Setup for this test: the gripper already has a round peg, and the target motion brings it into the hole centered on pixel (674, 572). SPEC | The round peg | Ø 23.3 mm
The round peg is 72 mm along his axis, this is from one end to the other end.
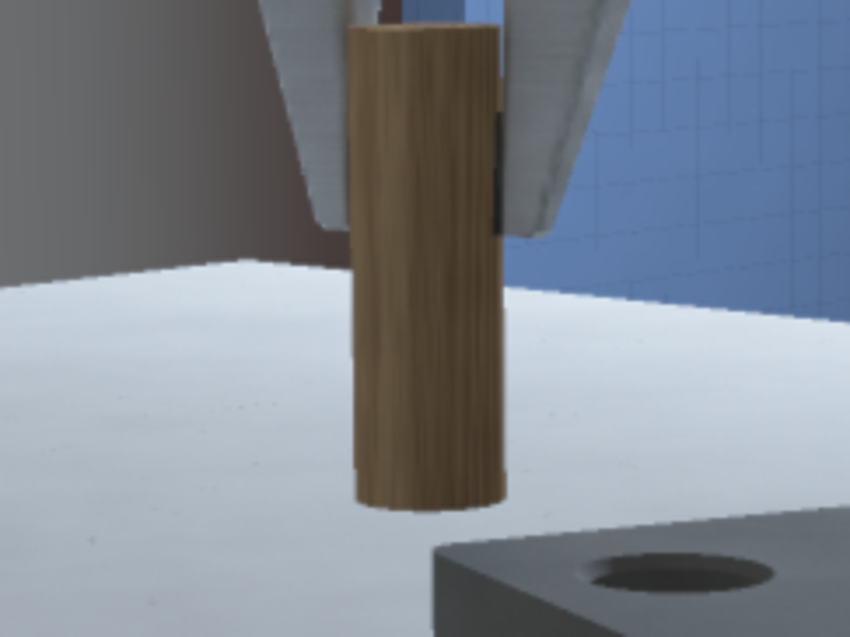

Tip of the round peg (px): (430,498)
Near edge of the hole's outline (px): (678,590)
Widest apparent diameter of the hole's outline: 173 px
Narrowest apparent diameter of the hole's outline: 35 px
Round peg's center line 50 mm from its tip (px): (426,172)
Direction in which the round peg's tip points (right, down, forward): [0.02, 0.99, 0.11]
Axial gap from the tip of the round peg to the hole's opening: 9 mm
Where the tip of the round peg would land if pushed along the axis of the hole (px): (431,556)
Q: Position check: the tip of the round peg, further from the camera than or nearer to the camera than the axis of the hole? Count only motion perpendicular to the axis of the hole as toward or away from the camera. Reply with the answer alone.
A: Further
